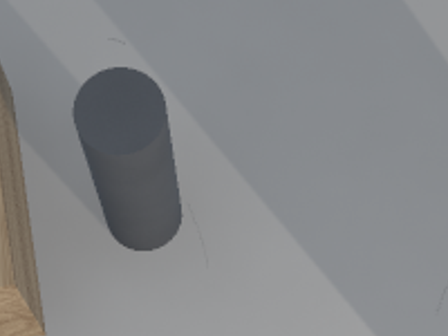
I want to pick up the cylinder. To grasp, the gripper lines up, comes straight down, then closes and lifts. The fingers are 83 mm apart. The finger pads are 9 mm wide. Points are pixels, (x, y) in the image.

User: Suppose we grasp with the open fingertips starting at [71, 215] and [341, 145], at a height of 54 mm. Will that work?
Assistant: No
